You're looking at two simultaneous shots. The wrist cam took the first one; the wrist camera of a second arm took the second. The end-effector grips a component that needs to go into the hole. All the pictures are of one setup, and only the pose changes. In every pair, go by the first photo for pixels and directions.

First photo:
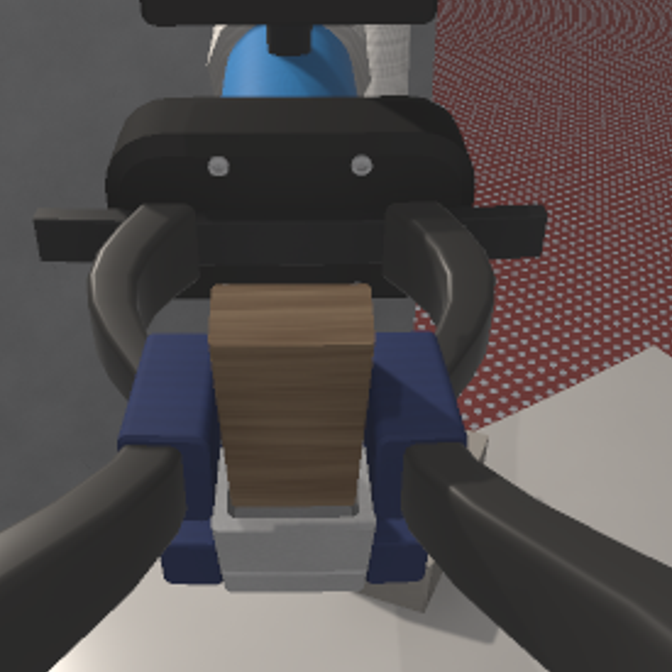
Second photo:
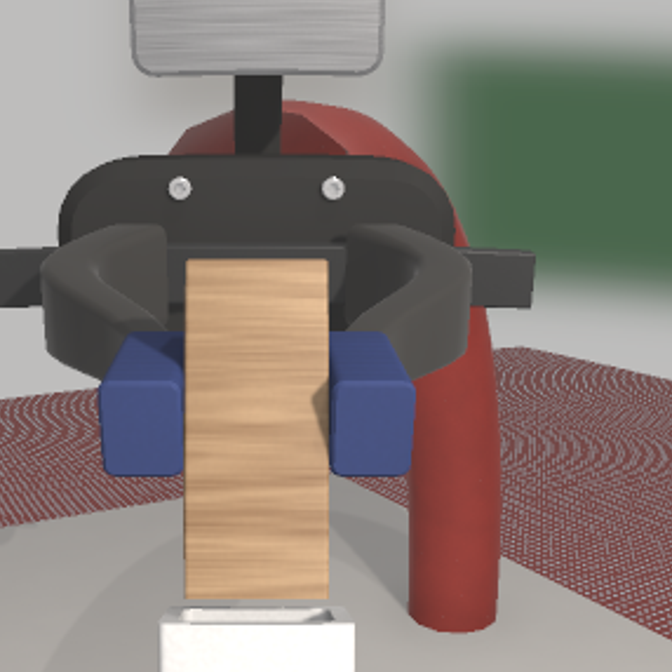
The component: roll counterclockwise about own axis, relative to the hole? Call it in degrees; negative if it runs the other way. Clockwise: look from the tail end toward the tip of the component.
0
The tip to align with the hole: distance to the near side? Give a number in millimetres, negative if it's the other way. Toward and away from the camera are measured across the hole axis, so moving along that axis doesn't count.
0
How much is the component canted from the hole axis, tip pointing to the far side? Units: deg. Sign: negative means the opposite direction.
0
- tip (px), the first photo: [293, 481]
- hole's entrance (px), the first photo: [293, 488]
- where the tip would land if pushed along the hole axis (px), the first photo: [293, 488]

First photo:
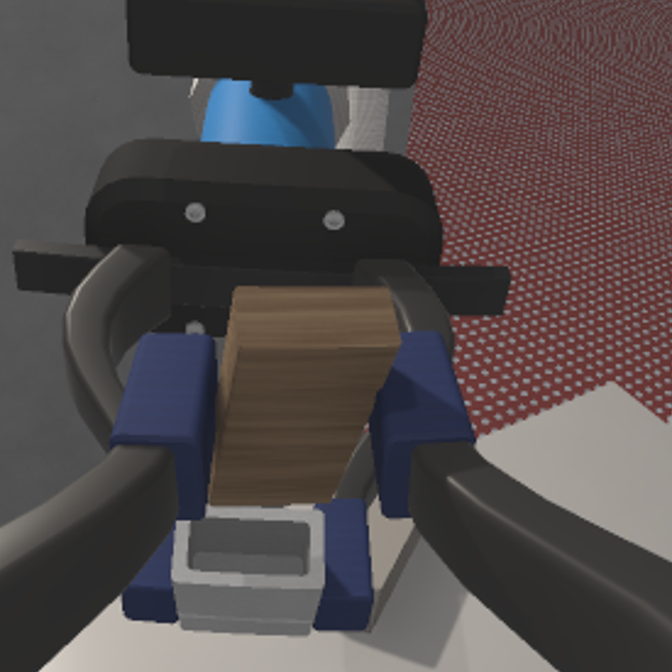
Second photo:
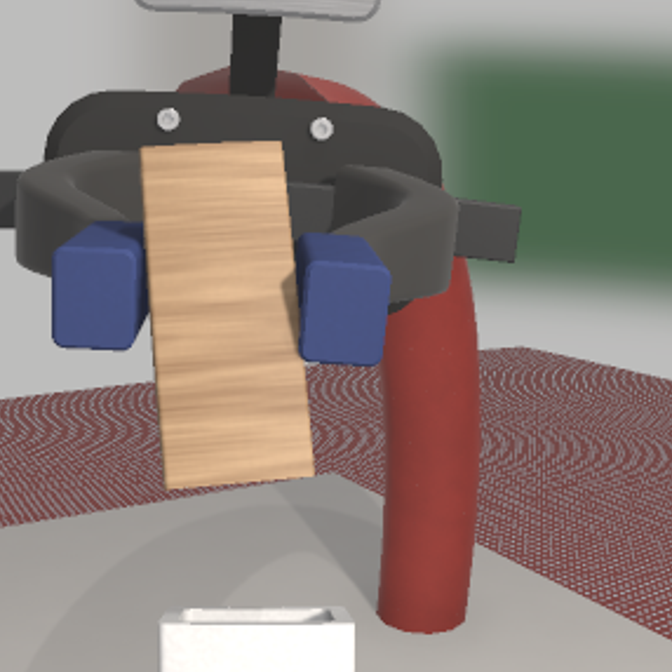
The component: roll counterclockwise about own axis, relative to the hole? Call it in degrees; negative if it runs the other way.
7
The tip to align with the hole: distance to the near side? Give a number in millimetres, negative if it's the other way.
4
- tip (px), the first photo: [268, 480]
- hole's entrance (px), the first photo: [249, 546]
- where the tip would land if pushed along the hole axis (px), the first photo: [264, 524]

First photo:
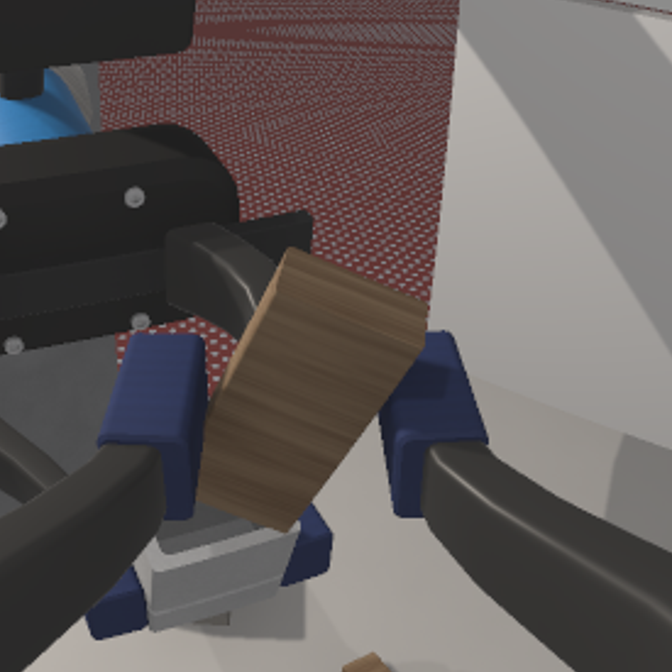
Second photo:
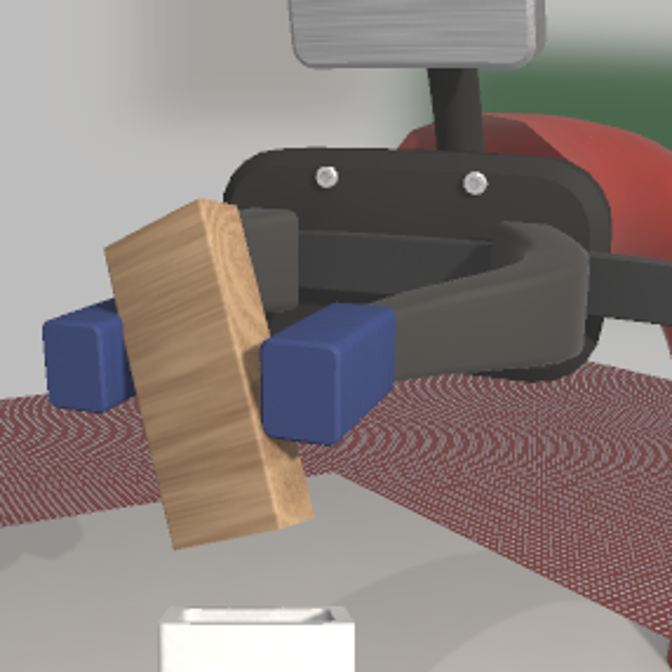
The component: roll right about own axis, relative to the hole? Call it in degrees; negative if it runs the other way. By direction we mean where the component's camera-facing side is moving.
-36
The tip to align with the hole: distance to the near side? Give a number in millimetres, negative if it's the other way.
-1
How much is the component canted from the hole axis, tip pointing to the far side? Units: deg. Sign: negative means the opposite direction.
-7
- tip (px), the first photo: [235, 490]
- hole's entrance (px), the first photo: [213, 513]
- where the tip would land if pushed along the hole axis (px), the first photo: [228, 521]

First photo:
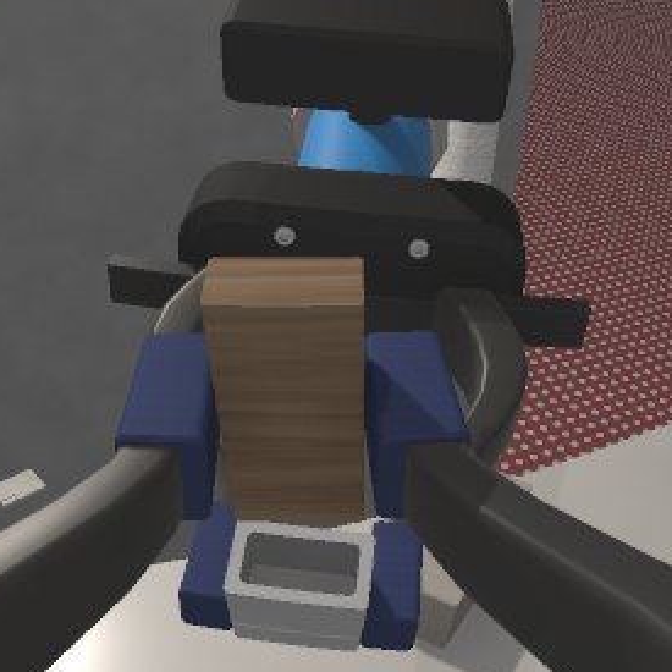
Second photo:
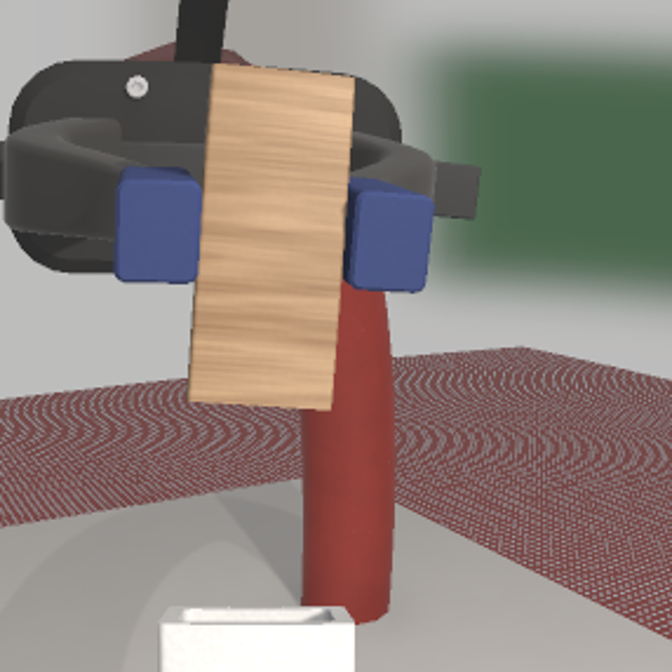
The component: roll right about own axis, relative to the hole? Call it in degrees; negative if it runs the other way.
6
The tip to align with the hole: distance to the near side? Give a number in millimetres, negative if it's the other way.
0
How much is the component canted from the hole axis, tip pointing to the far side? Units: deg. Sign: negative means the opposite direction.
-11
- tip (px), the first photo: [300, 499]
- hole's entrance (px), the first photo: [300, 563]
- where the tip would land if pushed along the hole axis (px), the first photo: [300, 563]

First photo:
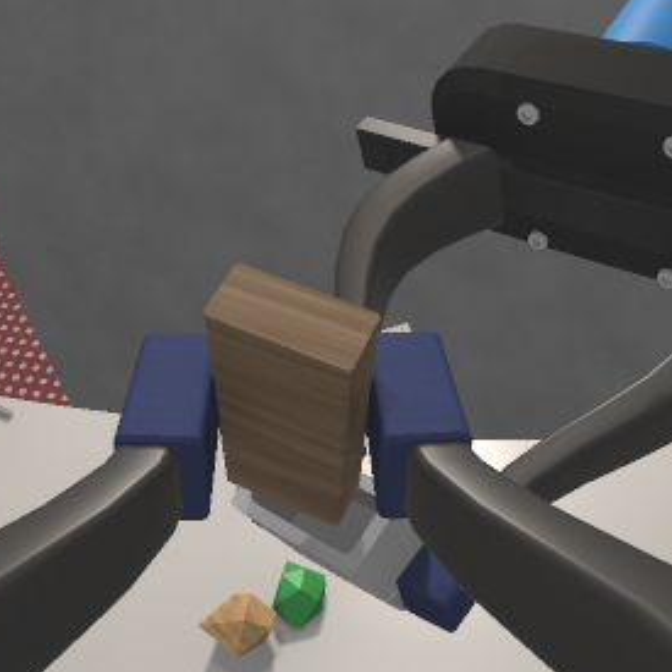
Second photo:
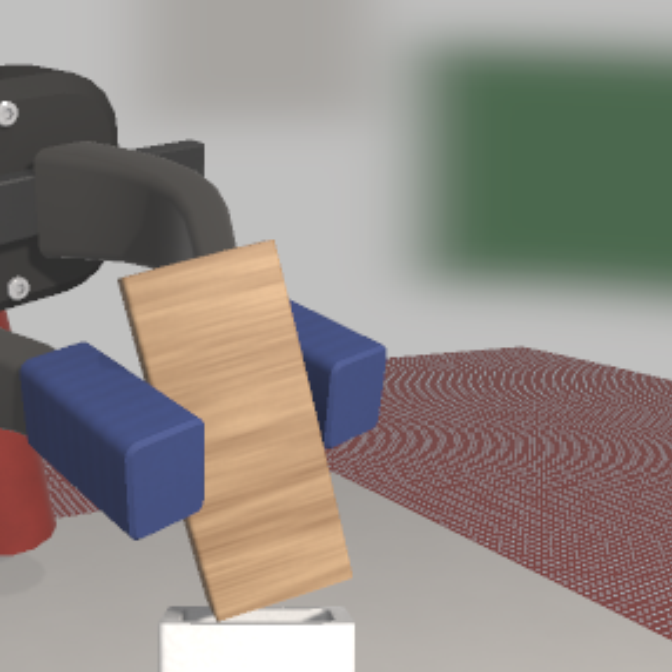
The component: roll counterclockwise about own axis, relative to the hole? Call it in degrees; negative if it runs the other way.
11
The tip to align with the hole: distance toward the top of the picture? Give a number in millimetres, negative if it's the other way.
-2
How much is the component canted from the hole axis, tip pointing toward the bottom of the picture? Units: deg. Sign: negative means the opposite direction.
5
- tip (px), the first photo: [293, 481]
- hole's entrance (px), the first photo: [314, 500]
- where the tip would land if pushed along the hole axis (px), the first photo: [301, 489]
